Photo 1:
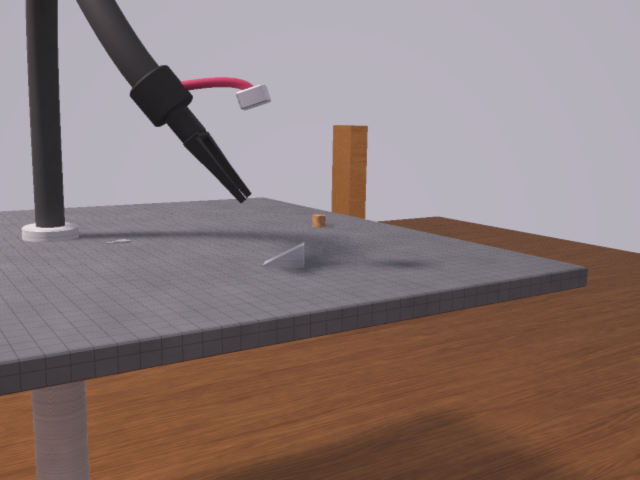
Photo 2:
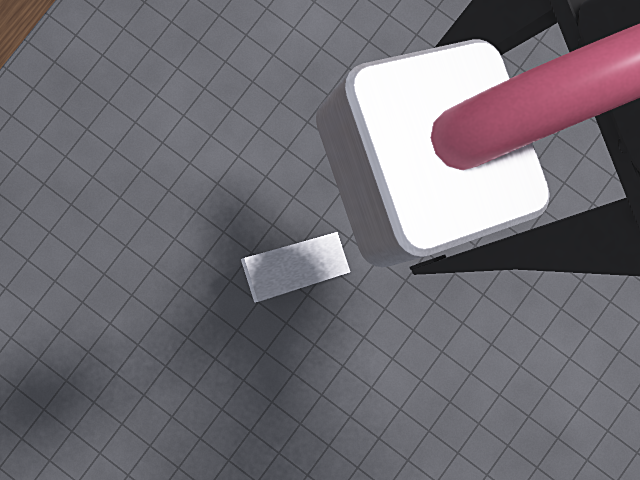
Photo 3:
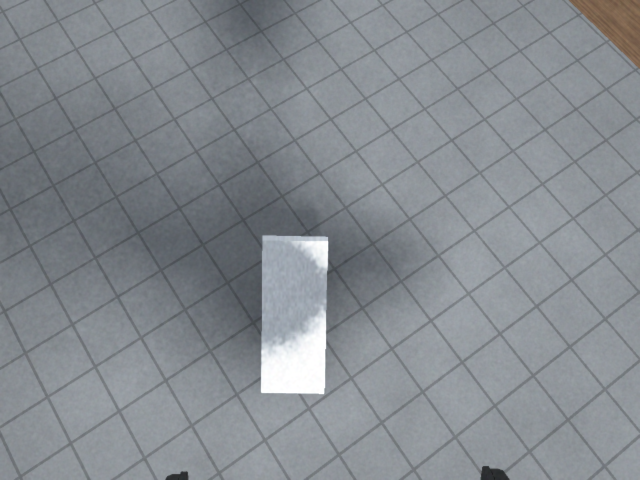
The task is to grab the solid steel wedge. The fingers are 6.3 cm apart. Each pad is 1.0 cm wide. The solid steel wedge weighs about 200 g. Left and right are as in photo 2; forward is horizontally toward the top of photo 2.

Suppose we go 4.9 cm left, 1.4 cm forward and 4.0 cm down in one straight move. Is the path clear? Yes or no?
Yes
